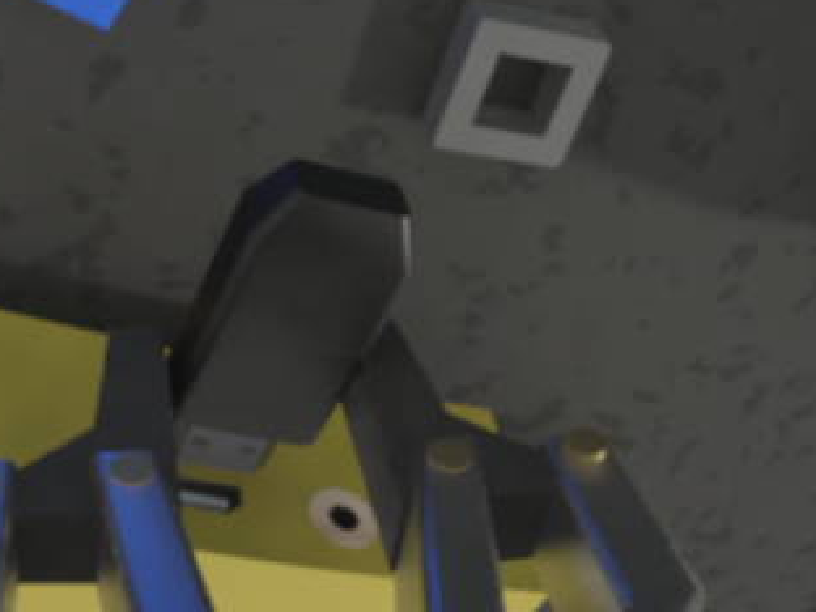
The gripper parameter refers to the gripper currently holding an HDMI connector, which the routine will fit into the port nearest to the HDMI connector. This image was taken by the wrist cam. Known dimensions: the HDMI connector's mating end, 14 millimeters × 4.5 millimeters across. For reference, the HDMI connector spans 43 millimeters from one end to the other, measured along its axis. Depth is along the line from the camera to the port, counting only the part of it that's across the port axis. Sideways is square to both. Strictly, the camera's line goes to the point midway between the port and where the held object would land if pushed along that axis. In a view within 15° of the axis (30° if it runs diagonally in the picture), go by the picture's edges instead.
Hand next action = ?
It's lined up and straight, so slide it straight in.
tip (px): [211, 455]
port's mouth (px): [189, 492]
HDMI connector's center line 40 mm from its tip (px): [340, 209]
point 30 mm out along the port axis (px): [278, 329]
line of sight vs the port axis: 45°
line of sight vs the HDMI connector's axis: 47°
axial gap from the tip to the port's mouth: 7.9 mm
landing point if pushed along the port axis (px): [189, 493]
